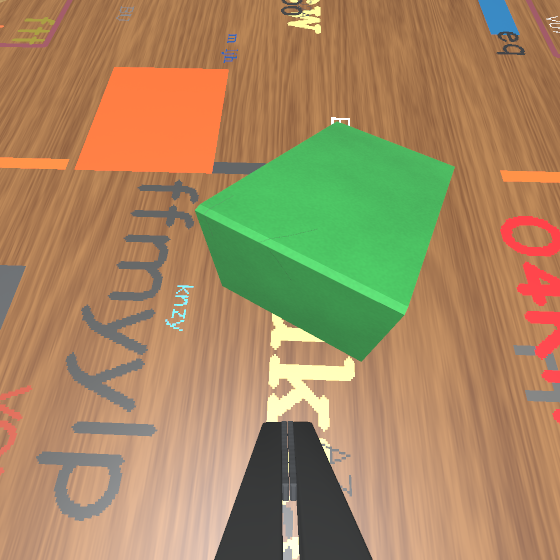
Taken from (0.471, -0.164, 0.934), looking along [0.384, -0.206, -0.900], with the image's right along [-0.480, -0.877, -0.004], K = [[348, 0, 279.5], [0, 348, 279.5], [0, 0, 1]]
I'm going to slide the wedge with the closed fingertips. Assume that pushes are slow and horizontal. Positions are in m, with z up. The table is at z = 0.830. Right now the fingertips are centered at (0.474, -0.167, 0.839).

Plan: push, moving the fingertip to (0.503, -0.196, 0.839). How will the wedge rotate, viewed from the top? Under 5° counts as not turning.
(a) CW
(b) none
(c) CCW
b

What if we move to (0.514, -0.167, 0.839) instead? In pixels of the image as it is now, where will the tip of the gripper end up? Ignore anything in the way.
(221, 299)

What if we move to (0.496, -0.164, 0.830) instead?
(239, 366)
